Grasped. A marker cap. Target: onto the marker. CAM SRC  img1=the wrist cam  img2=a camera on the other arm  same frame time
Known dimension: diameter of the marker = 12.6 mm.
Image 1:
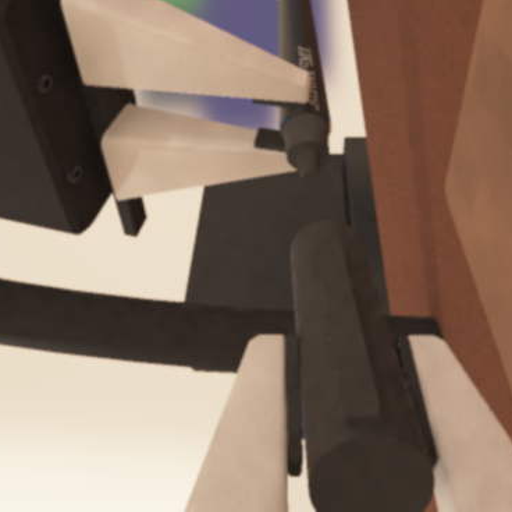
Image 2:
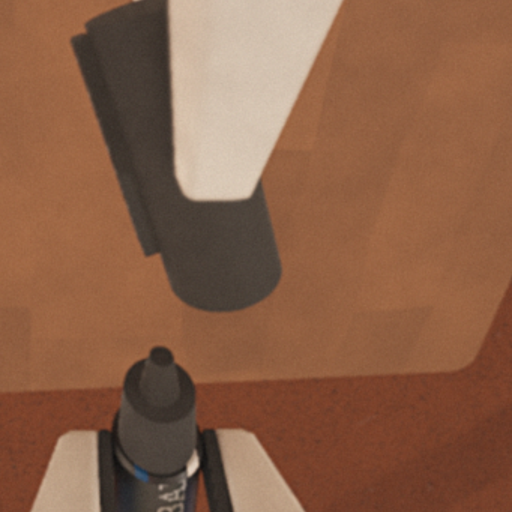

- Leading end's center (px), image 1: (326, 251)
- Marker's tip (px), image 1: (310, 176)
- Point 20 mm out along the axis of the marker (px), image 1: (317, 257)
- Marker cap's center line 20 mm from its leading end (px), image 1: (342, 333)
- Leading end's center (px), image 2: (223, 270)
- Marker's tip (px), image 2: (161, 356)
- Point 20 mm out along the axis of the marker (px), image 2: (168, 244)
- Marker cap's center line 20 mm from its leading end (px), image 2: (190, 154)
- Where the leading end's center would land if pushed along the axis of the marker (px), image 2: (215, 338)
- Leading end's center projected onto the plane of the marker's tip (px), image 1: (321, 201)
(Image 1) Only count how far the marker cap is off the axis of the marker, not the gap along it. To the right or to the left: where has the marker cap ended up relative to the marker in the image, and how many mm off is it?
To the right, 2.2 mm
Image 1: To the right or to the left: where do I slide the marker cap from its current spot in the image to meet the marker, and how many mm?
To the left, 2.2 mm
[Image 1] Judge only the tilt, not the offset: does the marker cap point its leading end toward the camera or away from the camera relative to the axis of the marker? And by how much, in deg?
18° away
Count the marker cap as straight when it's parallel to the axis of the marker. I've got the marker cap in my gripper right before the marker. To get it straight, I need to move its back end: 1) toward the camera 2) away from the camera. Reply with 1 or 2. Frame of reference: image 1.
2
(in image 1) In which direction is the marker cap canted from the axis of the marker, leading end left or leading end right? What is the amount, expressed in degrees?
3° left
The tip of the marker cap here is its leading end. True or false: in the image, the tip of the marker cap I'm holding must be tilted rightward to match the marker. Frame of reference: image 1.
True
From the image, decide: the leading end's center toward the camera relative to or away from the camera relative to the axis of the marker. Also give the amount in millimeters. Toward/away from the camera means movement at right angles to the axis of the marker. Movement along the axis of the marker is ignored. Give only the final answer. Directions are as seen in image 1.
9.5 mm away
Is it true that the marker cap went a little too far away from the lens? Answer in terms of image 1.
Yes
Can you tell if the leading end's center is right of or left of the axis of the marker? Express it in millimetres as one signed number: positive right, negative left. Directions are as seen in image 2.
7.9
